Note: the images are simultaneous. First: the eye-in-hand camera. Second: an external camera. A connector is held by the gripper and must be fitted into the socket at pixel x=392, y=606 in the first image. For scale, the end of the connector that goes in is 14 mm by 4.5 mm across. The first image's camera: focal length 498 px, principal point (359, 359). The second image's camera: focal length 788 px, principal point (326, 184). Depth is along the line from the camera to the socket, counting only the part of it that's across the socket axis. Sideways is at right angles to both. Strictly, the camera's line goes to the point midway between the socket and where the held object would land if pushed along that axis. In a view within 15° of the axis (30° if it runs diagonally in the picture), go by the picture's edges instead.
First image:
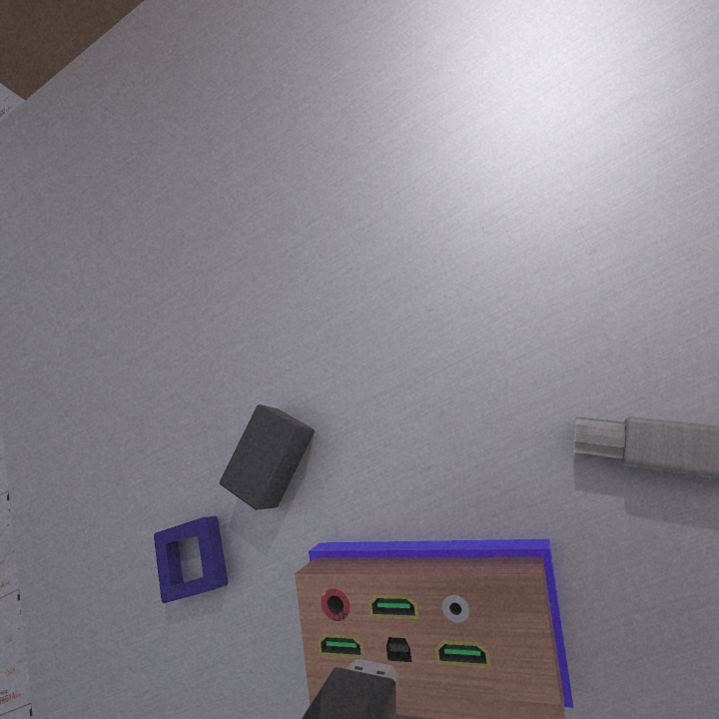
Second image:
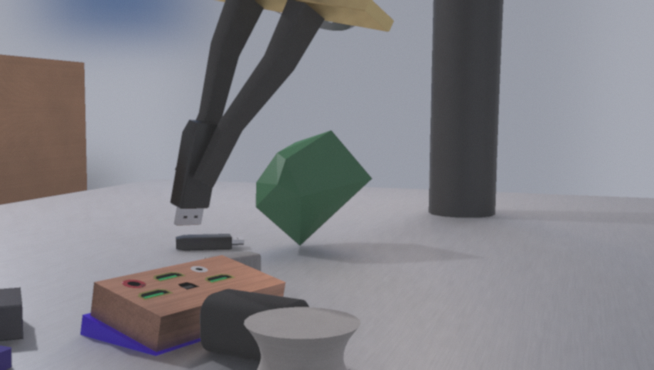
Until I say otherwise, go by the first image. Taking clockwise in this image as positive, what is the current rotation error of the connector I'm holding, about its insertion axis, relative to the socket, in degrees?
+8°

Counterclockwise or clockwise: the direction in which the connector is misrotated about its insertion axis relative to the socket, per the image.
clockwise

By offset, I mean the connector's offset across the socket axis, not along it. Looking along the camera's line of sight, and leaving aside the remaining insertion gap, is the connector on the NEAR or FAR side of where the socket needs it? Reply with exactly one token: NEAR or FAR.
FAR

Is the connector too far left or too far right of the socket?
right
